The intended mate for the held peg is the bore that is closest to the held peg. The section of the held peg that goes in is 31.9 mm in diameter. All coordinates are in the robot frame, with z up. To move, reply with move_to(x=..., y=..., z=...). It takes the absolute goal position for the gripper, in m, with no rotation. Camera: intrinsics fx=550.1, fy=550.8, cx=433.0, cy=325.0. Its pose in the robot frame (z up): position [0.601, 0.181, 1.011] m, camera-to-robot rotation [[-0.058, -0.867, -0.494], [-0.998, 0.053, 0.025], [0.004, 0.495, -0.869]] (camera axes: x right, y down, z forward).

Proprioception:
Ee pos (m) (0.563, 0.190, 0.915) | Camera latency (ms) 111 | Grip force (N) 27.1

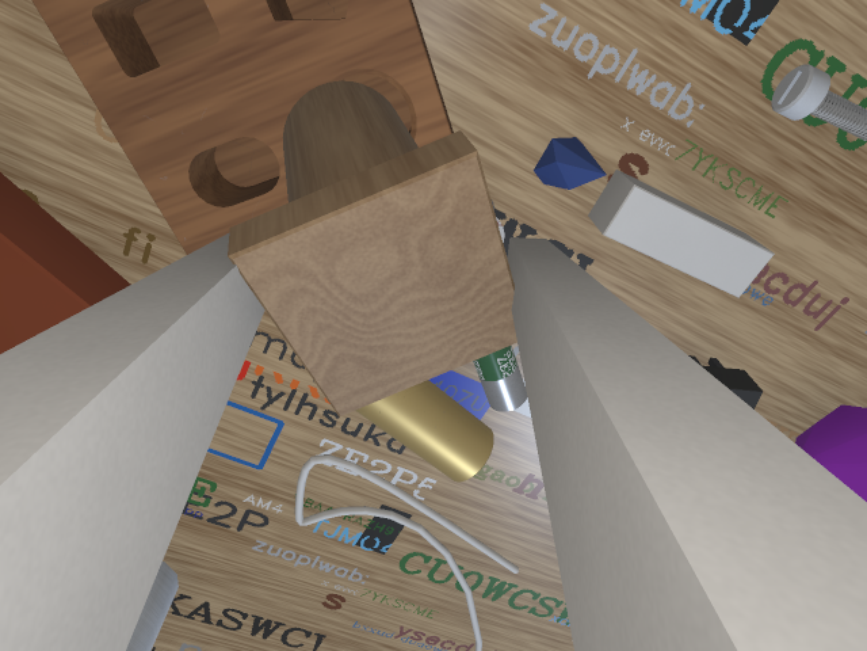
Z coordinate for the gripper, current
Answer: 0.915 m
